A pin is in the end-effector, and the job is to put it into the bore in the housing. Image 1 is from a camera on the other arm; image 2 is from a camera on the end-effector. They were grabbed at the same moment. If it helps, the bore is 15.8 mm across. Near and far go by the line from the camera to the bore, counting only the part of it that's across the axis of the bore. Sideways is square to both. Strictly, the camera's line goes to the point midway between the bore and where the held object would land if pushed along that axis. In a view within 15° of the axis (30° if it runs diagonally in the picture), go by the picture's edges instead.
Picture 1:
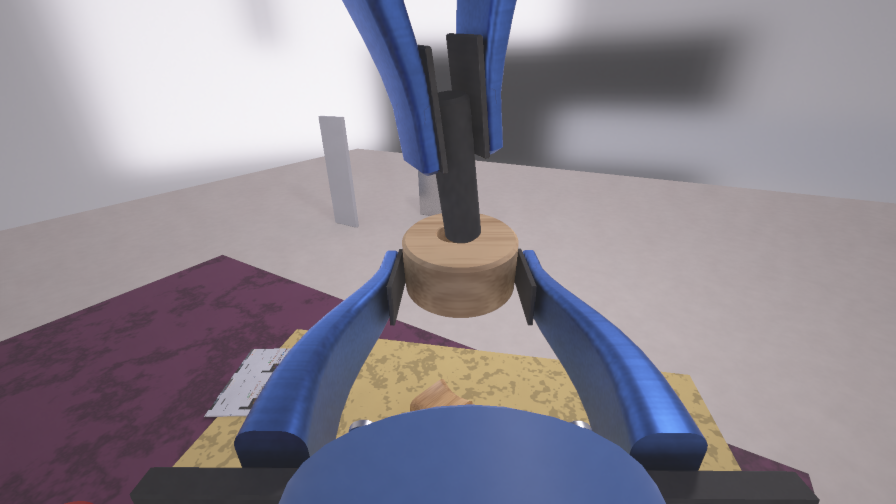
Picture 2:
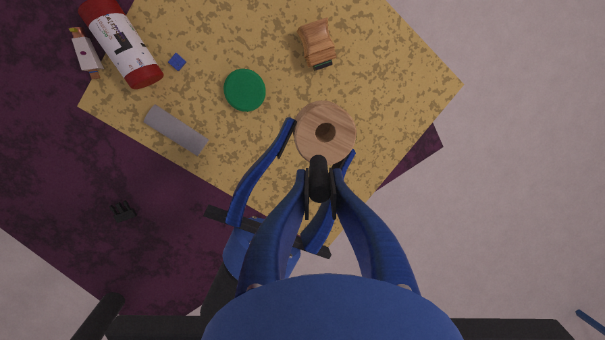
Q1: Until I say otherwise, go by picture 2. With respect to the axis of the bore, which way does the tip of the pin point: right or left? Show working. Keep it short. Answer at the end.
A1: Tip at [318, 162]
30 mm back along its center line: [319, 179]
If it were straight, that would be at [325, 179]
The difference has a component of 5.5 px left
At about 1.52 px/mm, that's 5.5 / 1.52 = 3.6 mm
Its back end leans asin(3.6 / 30) = 7° that way, so its tip points right
Final answer: Right
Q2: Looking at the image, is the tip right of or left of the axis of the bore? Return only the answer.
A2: Left
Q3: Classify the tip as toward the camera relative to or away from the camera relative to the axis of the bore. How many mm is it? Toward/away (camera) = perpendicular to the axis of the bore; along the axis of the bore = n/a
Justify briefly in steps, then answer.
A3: Picture 2: tip at [318, 162], bore at [325, 133]
Picture 1: tip at [463, 234], bore at [454, 232]
Let g be the gap along the axis, d the offset away from picture 2's camera, and s the offset to the right in picture 2
s ≈ -15.2 mm
In picture 2 it looks 15.4 mm out along the axis: 0.32 g + 0.94 d + 0.12 s = 15.4
In picture 1 it looks -0.8 mm out along the axis: 0.87 g - 0.29 d + 0.4 s = -0.8
Solving: g = 10.9 mm, d = 14.6 mm
Final answer: Away, 14.6 mm
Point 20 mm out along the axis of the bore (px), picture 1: [454, 189]
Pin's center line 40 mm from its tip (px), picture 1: [450, 126]
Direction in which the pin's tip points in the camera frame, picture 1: [0.13, 0.80, 0.59]
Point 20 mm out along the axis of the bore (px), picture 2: [330, 140]
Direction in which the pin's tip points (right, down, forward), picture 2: [0.04, -0.42, 0.91]
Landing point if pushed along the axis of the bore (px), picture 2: [316, 157]
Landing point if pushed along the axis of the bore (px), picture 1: [463, 259]
